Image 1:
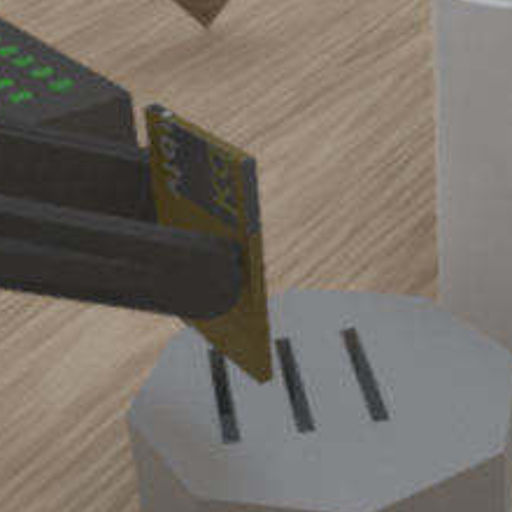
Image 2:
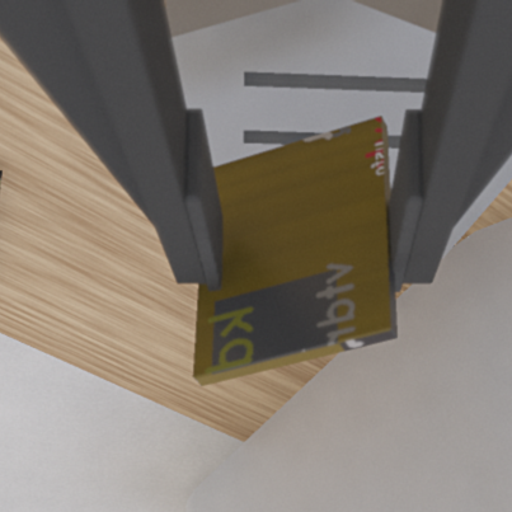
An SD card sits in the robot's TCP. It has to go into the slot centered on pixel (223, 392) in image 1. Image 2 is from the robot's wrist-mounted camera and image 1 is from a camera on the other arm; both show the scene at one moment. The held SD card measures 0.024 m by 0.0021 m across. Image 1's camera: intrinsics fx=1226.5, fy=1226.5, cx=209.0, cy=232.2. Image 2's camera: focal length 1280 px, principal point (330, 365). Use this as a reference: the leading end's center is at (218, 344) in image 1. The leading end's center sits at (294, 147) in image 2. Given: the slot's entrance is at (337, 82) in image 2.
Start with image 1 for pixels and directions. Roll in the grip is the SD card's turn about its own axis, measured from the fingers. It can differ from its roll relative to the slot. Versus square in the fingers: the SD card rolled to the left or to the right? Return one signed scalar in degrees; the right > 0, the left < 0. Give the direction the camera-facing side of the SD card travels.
+24
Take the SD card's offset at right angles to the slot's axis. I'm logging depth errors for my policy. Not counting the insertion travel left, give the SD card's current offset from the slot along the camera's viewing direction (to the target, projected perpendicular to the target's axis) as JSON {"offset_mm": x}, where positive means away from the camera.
{"offset_mm": -5.6}
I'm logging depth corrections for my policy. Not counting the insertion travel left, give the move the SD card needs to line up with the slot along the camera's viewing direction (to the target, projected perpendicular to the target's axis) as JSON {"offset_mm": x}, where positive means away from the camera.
{"offset_mm": 5.6}
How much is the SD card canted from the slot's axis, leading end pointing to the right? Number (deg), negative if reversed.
-1
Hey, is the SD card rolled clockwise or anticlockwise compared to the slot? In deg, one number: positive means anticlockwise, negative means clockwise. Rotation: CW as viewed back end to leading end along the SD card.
+26
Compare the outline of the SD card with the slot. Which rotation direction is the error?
Counterclockwise
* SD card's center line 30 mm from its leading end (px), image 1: (197, 144)
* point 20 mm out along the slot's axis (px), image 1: (208, 274)
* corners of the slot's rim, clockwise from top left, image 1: (206, 348), (222, 346), (241, 441), (223, 444)
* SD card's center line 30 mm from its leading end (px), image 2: (293, 344)
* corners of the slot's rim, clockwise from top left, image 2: (243, 71), (431, 78), (429, 93), (243, 86)
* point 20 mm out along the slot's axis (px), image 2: (340, 196)
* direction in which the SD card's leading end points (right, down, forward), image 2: [-0.01, -0.83, 0.56]
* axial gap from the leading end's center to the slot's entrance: 11.9 mm
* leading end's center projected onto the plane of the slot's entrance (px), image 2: (294, 81)
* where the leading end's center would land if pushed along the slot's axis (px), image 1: (227, 414)
